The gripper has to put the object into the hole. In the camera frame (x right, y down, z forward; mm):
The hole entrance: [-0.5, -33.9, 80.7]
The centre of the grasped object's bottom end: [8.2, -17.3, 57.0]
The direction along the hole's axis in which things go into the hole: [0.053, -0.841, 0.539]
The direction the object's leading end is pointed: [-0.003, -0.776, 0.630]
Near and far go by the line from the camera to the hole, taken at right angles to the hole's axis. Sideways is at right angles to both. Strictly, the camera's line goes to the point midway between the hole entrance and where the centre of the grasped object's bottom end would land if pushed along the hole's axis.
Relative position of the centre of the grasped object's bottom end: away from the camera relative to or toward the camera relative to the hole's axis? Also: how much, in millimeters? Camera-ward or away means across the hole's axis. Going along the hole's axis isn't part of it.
10.9 mm toward
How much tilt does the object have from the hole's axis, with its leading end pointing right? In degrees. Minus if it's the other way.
-3
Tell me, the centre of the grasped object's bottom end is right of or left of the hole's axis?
right
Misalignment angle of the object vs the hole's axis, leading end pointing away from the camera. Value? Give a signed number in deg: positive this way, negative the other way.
6
